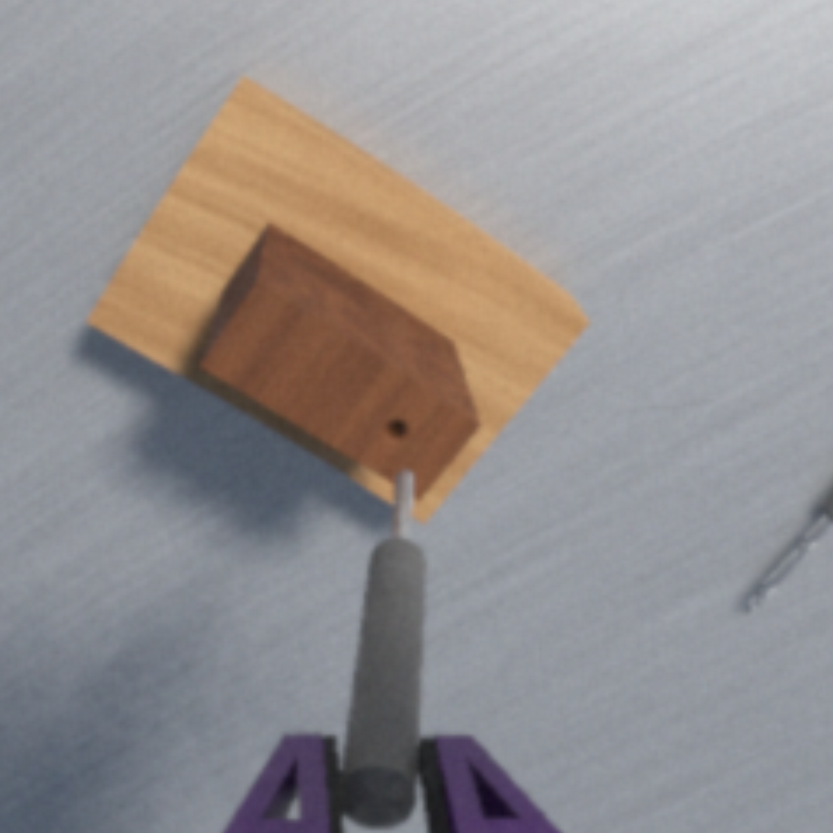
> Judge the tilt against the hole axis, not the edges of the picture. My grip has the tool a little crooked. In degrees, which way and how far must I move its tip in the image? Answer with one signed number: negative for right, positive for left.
4.5°

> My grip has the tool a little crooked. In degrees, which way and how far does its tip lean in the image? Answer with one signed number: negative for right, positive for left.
-4.5°

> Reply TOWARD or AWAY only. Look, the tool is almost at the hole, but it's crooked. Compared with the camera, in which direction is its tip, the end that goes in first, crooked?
AWAY

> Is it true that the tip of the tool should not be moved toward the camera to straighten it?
No

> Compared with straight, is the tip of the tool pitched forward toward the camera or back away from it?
The tip is pitched back away from the camera.
